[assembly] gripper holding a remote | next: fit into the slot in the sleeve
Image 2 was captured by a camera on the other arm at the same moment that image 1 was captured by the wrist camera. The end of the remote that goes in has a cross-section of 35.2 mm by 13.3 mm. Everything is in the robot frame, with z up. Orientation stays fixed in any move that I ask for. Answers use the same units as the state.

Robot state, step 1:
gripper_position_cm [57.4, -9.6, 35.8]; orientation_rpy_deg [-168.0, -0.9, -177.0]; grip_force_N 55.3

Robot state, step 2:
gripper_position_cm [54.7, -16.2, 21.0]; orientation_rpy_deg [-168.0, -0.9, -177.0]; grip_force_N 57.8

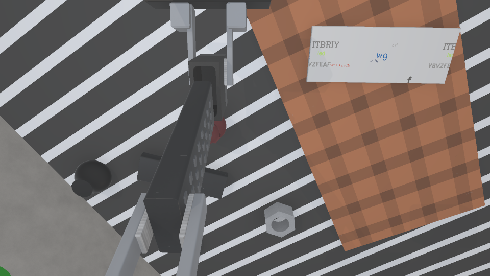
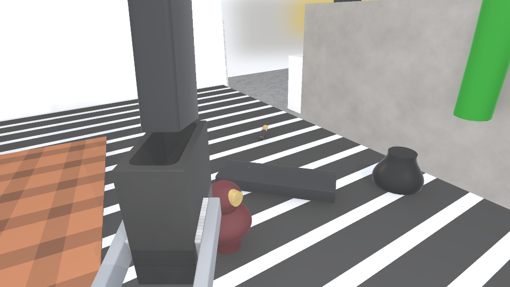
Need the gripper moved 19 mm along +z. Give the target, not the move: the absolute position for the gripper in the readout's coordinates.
[54.7, -16.2, 22.9]
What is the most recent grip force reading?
57.8 N
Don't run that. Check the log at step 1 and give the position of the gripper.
[57.4, -9.6, 35.8]
